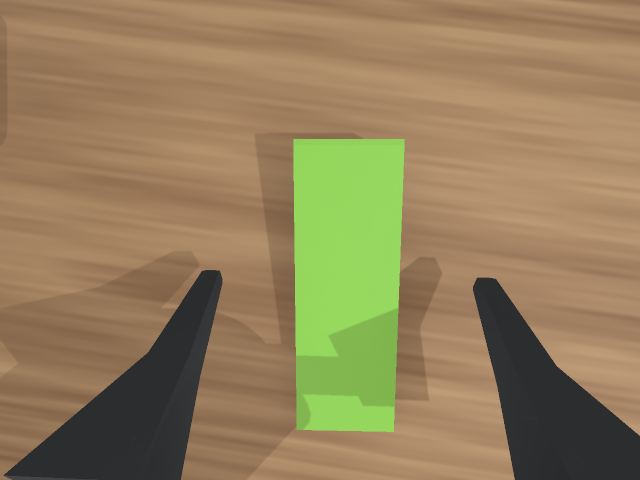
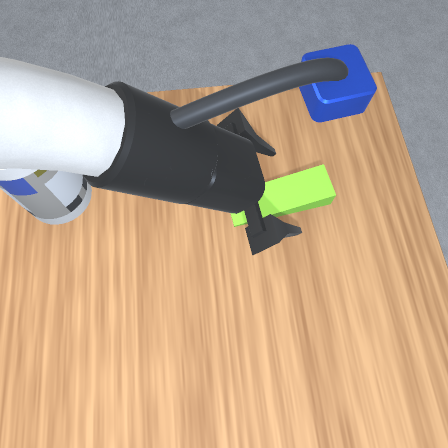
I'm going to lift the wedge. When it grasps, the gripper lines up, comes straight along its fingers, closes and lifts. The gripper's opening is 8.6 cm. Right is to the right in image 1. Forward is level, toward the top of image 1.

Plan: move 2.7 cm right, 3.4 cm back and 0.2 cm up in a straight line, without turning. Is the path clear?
Yes
